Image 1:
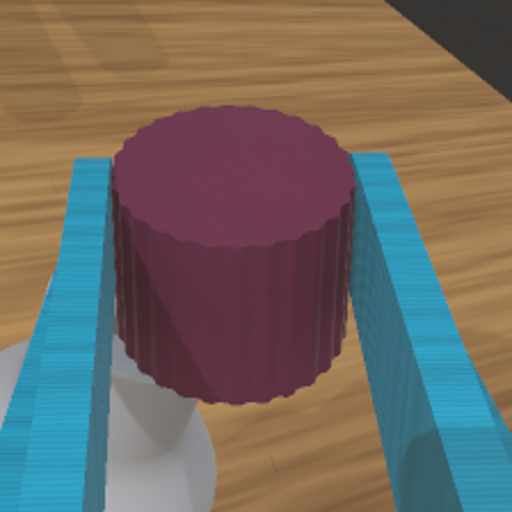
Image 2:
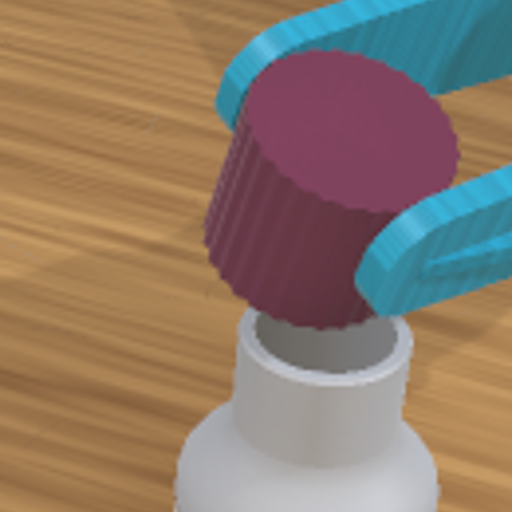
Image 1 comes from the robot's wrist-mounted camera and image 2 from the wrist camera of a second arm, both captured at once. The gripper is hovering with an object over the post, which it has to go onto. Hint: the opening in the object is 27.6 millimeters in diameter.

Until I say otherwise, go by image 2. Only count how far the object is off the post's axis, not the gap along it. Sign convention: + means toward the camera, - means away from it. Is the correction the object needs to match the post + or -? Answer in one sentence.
The correction is +.
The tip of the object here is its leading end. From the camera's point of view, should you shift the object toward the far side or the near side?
The near side
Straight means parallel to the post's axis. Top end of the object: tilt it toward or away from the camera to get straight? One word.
away
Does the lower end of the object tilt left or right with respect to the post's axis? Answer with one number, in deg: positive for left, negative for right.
12
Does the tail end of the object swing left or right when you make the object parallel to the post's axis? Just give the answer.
left
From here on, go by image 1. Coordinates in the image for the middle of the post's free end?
(135, 309)
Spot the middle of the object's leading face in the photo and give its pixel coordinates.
(231, 317)
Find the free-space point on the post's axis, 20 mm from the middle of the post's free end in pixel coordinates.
(176, 200)
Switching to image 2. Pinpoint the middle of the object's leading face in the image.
(303, 249)
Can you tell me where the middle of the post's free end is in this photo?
(326, 331)
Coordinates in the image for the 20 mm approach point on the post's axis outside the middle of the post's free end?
(340, 214)
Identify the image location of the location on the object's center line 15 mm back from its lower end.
(333, 178)
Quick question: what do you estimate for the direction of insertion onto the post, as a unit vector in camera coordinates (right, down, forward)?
[-0.04, 0.71, 0.71]
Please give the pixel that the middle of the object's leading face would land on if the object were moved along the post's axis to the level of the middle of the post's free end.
(299, 284)
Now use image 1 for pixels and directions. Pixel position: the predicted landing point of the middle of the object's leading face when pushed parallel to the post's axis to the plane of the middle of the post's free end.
(217, 350)
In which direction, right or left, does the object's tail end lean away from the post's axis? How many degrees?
17° left
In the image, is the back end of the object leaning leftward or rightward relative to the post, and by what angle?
Leftward, 17°
